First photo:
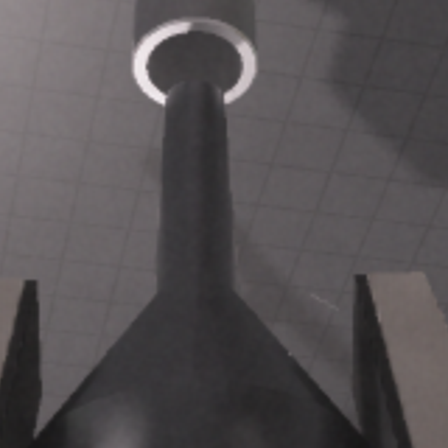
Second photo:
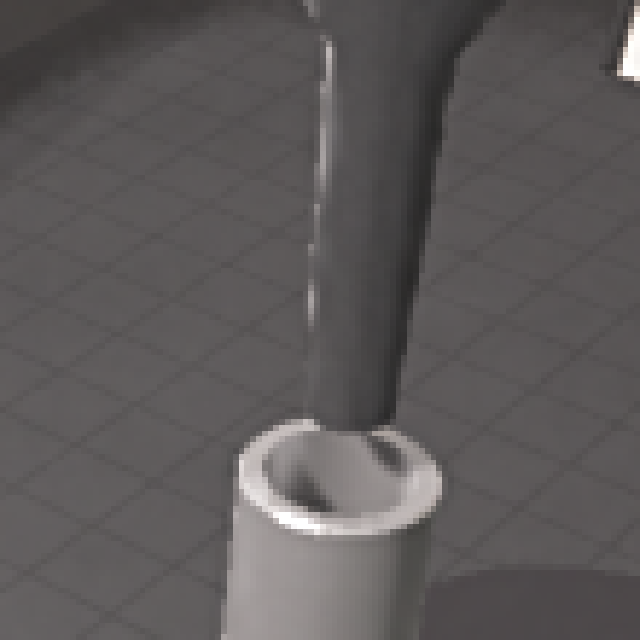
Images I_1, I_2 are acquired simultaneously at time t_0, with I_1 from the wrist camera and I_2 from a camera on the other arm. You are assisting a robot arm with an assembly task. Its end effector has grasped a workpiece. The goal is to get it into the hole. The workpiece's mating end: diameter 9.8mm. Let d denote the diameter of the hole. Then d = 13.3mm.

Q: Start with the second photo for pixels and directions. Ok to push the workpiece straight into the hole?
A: Yes. It's lined up and straight, so guide it straight in.
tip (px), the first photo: (195, 101)
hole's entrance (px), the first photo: (194, 67)
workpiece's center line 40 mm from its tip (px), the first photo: (197, 366)
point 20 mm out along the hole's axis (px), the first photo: (195, 179)
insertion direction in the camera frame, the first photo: [-0.03, -0.60, 0.80]
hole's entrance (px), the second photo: (340, 471)
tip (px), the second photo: (348, 407)
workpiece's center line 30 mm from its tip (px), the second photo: (390, 71)
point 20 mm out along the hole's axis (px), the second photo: (366, 263)
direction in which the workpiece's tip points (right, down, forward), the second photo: [-0.01, 0.77, 0.64]
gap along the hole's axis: 6.4 mm
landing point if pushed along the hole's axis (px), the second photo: (340, 471)
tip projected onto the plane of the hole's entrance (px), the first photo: (194, 67)
